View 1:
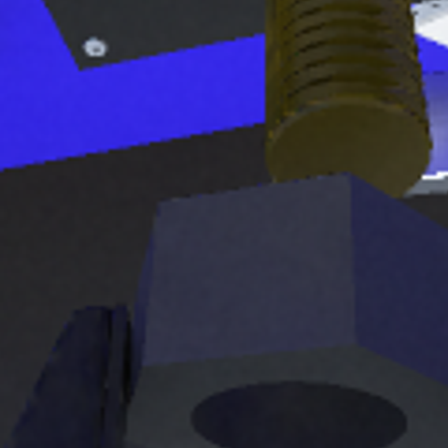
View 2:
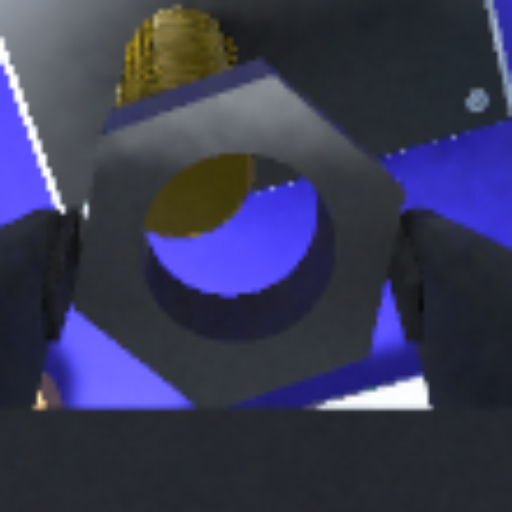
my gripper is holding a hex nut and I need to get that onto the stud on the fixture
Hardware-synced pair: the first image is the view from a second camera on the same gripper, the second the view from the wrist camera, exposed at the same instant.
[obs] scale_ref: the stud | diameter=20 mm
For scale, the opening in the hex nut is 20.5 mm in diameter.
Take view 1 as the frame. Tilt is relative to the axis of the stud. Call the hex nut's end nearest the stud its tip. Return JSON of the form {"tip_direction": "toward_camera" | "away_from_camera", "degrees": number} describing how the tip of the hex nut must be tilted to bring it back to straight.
{"tip_direction": "away_from_camera", "degrees": 7}
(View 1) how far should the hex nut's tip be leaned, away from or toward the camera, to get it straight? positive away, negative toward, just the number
+7°
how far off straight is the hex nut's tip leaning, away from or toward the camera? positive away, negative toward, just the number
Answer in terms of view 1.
-7°
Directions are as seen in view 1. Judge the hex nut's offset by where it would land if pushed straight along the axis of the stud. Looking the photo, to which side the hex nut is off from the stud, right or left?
Left
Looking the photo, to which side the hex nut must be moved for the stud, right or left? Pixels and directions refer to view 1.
Right
